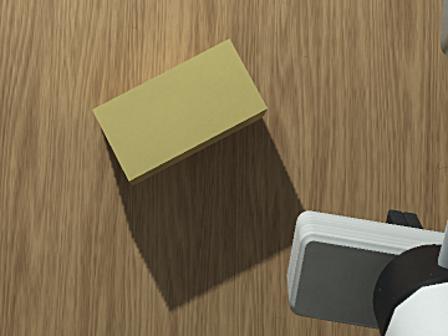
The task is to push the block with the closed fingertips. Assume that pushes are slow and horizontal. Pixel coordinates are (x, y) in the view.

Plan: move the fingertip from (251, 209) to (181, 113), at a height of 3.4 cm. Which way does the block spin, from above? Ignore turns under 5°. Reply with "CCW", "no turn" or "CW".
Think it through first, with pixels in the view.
In the view, it goes mostly up.
The center of mass is at (180, 113).
The push's line passes through the center of mass.
Pushing up, through the center of mass, slides it with almost no turn.
Answer: no turn
